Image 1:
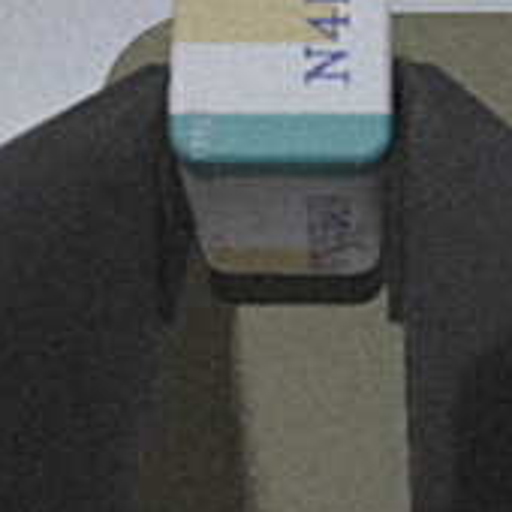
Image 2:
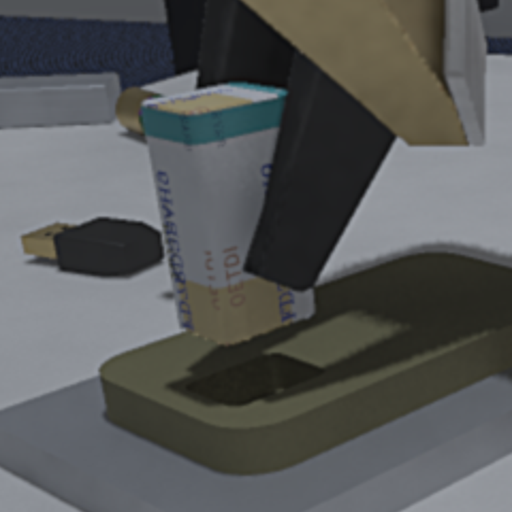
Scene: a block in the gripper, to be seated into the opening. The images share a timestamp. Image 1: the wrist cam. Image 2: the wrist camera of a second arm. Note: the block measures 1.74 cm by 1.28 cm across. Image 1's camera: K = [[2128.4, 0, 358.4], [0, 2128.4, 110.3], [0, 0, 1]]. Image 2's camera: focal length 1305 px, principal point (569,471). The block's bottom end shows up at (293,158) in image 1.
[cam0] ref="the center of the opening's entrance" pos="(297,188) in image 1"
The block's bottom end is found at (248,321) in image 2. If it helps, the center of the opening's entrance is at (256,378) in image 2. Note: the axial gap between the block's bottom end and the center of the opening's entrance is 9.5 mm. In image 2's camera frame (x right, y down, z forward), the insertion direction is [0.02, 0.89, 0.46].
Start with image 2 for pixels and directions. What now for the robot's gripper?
It's lined up and straight, so slide it straight in.
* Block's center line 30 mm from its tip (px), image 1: (282,34)
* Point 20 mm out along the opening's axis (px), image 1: (288,120)
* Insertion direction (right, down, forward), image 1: [0.00, 0.27, 0.96]
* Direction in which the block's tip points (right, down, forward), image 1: [-0.01, 0.27, 0.96]
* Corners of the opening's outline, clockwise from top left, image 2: (178,386), (275,350), (331,370), (235,409)
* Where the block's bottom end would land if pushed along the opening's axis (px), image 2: (256,378)
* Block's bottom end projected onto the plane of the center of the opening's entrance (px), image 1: (296,189)
